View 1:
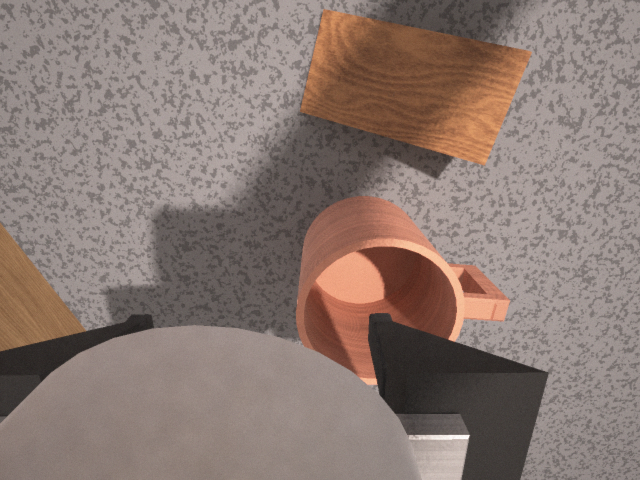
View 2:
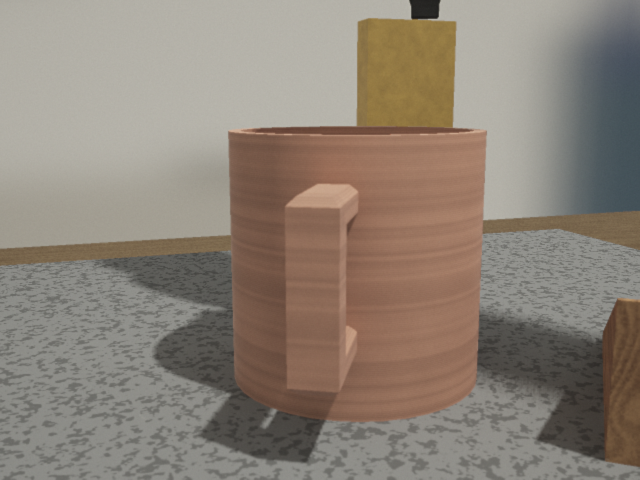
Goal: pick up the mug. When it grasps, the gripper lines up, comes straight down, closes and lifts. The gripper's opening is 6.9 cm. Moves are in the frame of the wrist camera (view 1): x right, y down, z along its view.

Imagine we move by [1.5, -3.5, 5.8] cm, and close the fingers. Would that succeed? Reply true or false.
false

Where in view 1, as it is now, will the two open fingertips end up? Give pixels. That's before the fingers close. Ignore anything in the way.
[240, 226] and [383, 225]
